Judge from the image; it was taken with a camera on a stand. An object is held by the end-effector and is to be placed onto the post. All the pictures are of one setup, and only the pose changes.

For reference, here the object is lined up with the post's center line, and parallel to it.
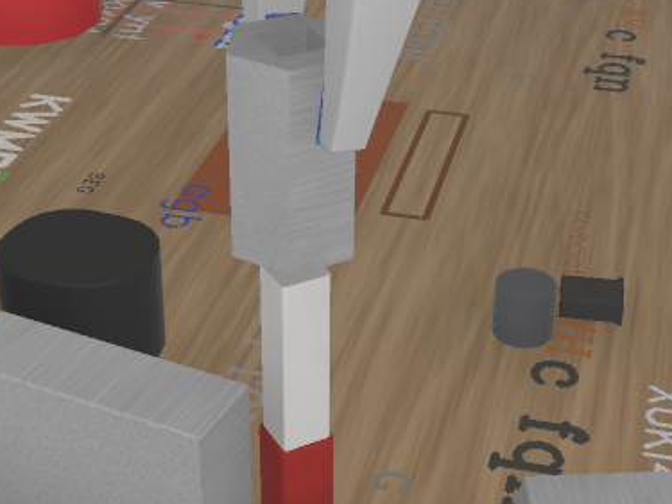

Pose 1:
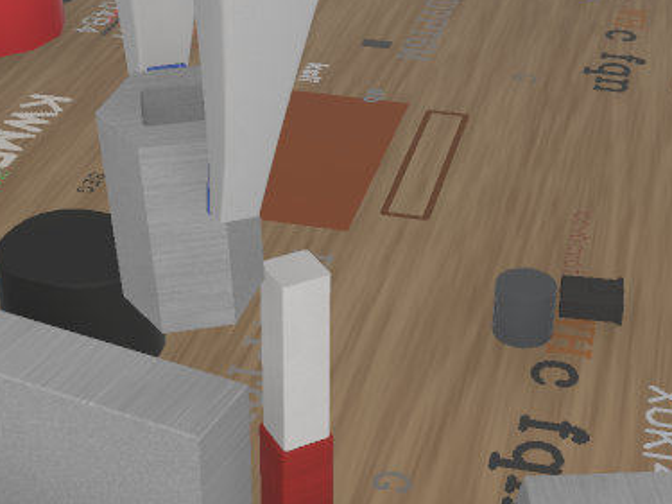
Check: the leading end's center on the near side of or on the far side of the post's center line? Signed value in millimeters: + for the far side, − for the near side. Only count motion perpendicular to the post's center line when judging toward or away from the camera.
-11
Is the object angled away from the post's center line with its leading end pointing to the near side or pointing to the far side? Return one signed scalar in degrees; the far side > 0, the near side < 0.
9
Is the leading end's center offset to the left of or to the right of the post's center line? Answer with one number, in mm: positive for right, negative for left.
-23
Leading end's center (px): [194, 288]
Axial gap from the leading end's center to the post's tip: 3 mm

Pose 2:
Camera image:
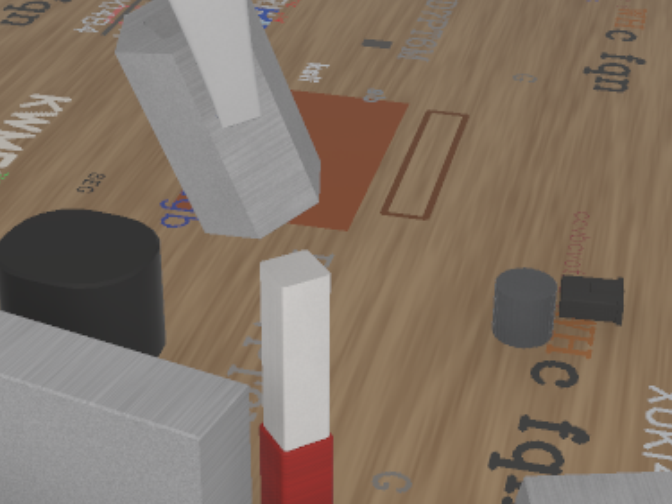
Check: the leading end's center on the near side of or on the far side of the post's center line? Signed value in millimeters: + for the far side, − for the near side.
3
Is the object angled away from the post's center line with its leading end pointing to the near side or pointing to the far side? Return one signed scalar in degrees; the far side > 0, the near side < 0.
6
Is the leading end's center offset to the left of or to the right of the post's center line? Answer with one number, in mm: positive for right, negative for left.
-7
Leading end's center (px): [264, 198]
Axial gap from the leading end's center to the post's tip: 17 mm

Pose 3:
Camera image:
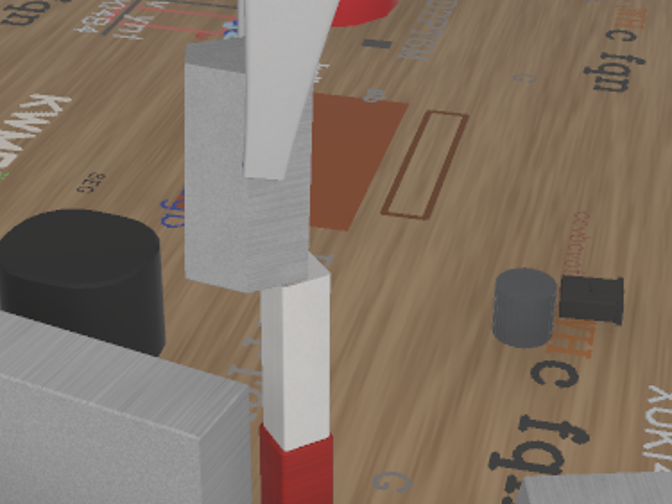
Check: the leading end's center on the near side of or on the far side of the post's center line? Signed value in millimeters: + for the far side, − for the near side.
-4
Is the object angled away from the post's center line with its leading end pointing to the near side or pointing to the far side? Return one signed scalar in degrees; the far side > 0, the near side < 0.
-8
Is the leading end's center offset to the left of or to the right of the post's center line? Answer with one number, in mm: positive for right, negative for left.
-11
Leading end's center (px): [246, 265]
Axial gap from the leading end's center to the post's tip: 4 mm

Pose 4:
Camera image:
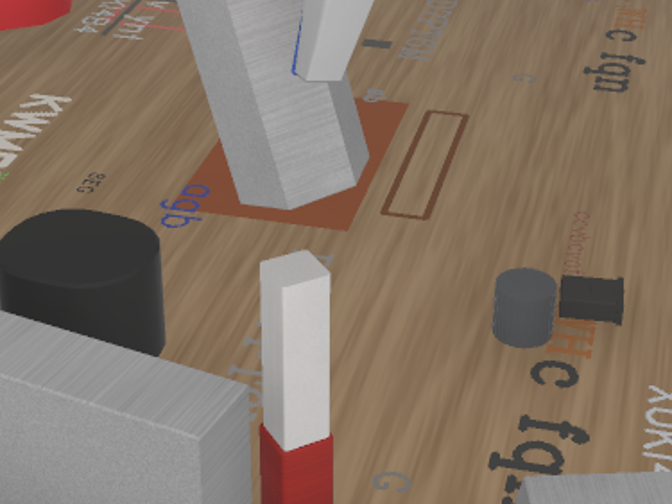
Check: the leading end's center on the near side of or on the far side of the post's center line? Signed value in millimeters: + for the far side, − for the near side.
1
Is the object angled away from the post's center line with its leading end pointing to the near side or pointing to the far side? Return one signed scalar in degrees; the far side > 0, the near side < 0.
-7
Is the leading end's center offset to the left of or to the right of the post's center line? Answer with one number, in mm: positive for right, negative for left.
3
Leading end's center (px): [306, 180]
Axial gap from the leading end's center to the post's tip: 22 mm

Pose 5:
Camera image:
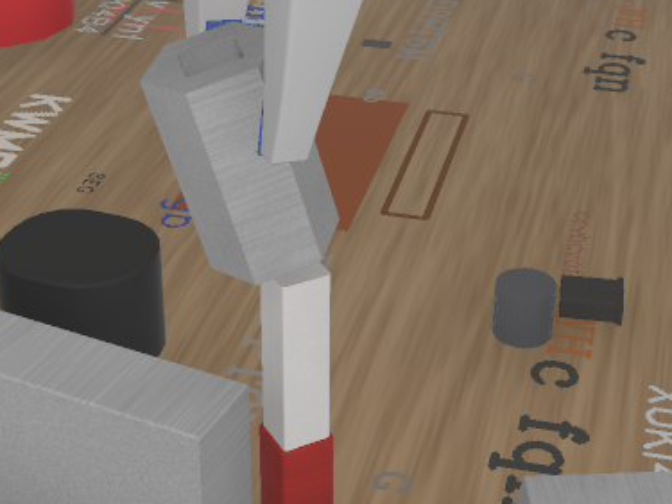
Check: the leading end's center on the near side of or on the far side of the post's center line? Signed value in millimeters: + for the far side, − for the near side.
-1
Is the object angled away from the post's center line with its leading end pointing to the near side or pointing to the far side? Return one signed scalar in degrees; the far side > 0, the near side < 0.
2
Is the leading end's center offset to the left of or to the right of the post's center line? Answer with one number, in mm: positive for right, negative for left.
-4
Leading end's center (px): [276, 244]
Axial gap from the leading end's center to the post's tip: 7 mm

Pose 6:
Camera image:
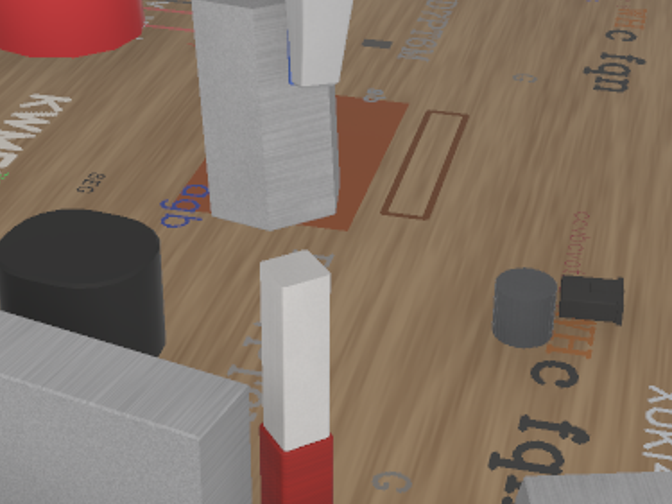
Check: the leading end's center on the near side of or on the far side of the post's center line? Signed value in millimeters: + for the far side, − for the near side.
-3
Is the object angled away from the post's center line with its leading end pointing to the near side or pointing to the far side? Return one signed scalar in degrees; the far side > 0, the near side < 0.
-4
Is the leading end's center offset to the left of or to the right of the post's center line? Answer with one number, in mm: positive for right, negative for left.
-4
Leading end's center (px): [277, 200]
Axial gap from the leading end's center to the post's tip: 20 mm

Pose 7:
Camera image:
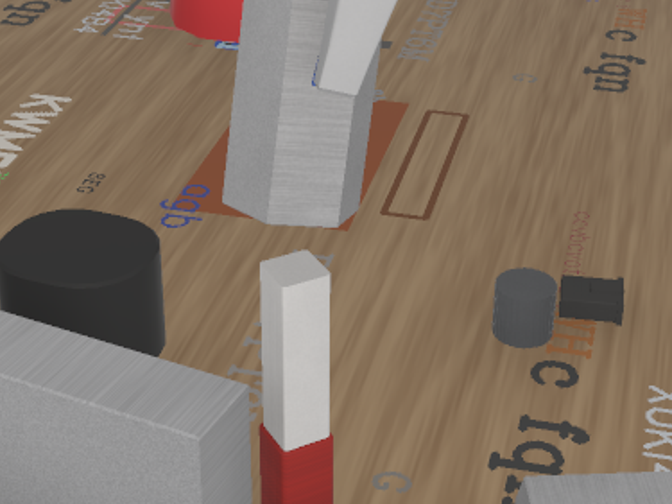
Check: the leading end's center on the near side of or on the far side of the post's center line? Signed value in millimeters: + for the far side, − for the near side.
-2
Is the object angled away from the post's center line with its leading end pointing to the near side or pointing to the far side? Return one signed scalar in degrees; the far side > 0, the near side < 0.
-12
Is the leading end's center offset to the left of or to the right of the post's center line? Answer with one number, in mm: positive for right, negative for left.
-1
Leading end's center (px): [291, 207]
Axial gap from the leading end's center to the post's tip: 18 mm
